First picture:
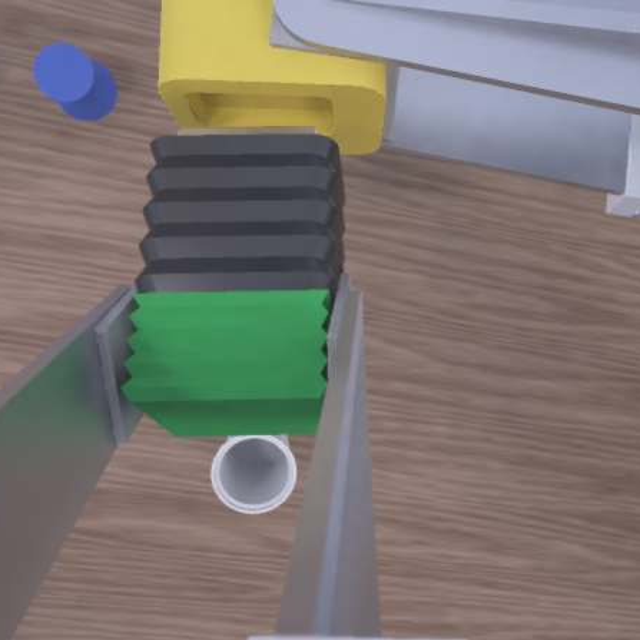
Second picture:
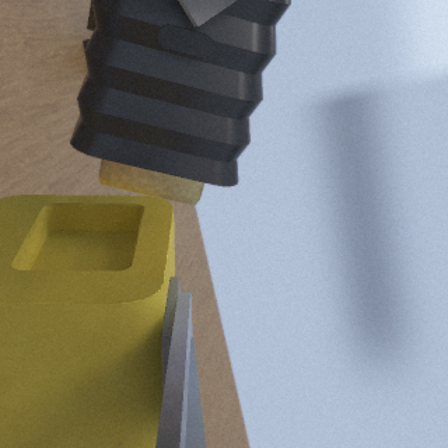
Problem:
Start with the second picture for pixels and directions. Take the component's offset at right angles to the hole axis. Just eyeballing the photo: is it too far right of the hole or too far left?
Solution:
It's too far right.
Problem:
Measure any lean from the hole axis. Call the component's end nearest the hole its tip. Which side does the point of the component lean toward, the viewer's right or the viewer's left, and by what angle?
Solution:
The viewer's left, 14°
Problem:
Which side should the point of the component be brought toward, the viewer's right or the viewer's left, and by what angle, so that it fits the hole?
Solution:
The viewer's right, 14°
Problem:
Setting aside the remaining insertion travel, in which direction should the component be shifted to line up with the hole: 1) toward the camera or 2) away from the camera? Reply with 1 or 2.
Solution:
2
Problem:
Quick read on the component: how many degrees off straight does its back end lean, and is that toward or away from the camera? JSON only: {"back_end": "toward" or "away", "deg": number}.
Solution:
{"back_end": "toward", "deg": 3}
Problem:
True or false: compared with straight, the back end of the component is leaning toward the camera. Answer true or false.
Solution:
true
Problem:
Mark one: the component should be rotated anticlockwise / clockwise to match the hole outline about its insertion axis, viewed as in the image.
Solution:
clockwise
